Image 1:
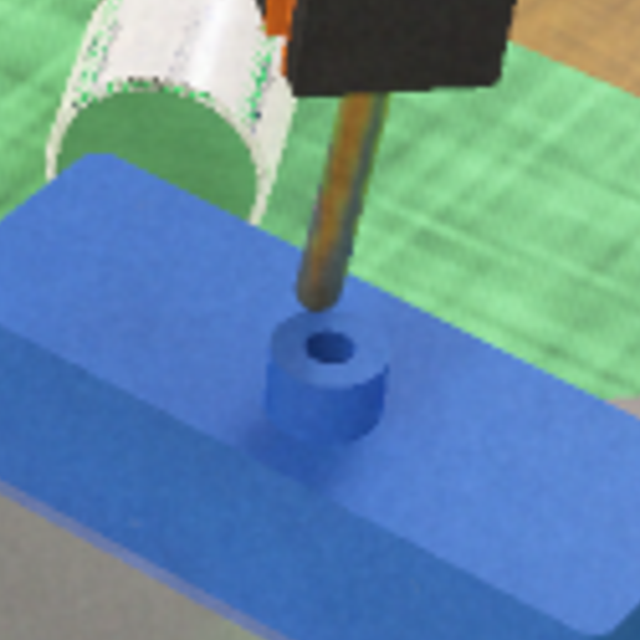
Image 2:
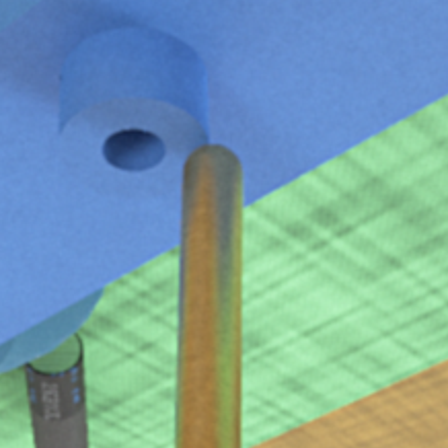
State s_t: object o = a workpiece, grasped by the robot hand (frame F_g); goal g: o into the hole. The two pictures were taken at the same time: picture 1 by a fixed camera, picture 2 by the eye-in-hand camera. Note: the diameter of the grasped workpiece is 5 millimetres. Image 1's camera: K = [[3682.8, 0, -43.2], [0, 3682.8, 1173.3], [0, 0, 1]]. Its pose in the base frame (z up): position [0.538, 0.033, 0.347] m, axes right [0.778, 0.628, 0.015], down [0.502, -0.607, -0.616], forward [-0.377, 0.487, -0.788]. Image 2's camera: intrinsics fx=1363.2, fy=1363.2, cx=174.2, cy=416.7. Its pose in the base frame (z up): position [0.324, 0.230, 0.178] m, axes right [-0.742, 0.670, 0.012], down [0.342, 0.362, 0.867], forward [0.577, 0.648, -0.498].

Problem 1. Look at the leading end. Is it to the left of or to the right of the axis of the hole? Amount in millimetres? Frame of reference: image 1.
2.1 mm left
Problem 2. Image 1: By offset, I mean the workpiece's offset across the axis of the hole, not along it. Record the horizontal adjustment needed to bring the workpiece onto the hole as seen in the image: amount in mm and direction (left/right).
2.1 mm right
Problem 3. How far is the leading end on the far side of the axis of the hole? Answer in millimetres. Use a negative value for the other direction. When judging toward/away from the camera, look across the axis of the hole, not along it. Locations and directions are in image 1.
6.1
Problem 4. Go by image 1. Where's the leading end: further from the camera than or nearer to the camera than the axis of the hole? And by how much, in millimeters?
6.1 mm further
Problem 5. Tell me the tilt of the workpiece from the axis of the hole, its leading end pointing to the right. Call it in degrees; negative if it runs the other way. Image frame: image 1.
-6
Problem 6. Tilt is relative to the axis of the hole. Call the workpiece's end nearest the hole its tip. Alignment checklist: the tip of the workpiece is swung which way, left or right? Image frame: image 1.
left
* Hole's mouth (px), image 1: (330, 347)
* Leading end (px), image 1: (314, 306)
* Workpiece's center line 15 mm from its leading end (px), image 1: (343, 188)
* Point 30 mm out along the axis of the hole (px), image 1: (359, 99)
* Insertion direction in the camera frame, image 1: [-0.02, 0.62, 0.79]
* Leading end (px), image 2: (213, 149)
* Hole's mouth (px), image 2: (133, 150)
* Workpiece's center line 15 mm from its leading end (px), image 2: (210, 311)
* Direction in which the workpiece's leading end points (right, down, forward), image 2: [0.03, -0.91, 0.41]
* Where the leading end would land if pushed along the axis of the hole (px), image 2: (212, 147)
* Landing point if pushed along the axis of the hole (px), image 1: (314, 307)
